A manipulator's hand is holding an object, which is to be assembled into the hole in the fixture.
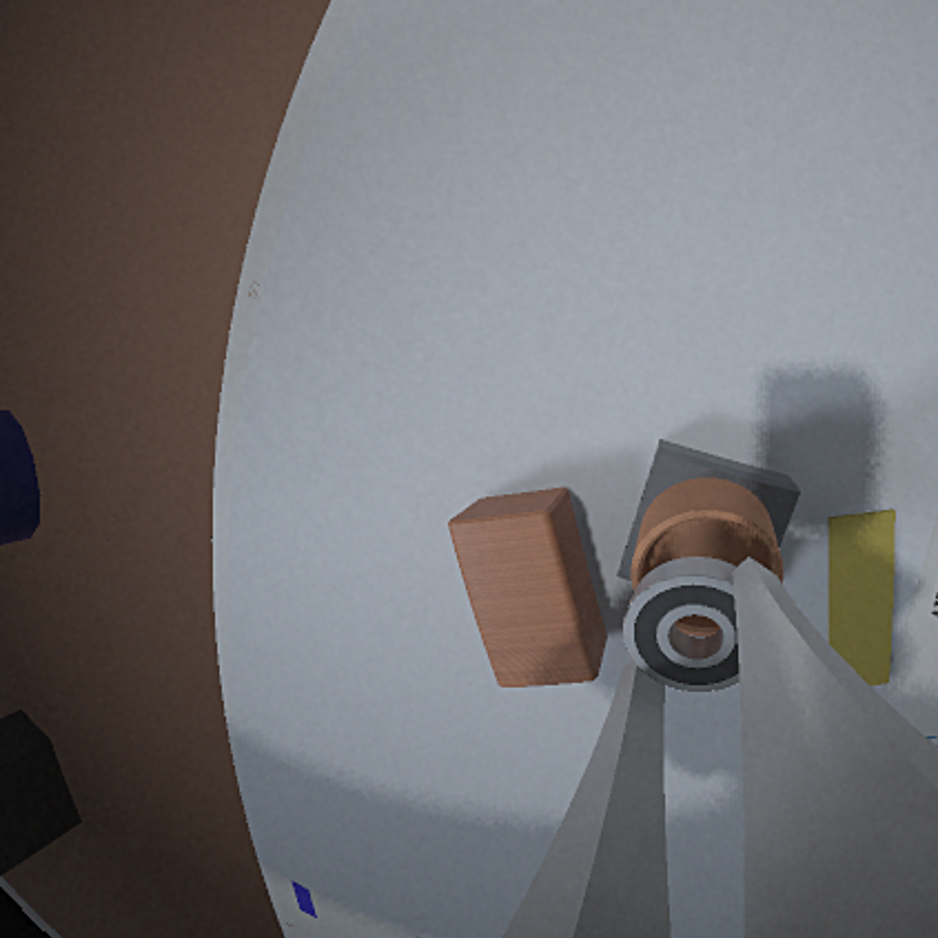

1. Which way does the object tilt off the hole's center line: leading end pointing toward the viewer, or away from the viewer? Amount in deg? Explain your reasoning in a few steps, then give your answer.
If it were straight, the object would be seen about 33° from end-on
It's seen about 29° from end-on
Its rear end leans 33 - 29 = 4° toward the viewer, so its leading end points away from the viewer
Answer: Away, 4°

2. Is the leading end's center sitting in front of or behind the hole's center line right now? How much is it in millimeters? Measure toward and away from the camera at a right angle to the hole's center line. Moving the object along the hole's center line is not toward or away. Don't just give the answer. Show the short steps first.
Leading end at (698, 616), hole at (707, 578)
Gap along the axis ≈ 13.0 mm
Pushed straight in, it lands at (698, 589)
Its miss has a component of 11.4 px away from the viewer
Scale that way ≈ 3.29 px/mm
Offset = 11.4 / 3.29 = 3.5 mm
Answer: Behind, 3.5 mm

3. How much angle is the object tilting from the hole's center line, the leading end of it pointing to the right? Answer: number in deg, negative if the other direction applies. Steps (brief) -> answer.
Leading end at (698, 616)
10 mm back along its center line: (696, 637)
If it were straight, that would be at (698, 639)
The difference has a component of 2.4 px to the left
At about 4.63 px/mm, that's 2.4 / 4.63 = 0.5 mm
Its rear end leans asin(0.5 / 10) = 3° that way, so its leading end points to the right
Answer: 3
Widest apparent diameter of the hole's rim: 131 px
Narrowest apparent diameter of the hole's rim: 108 px
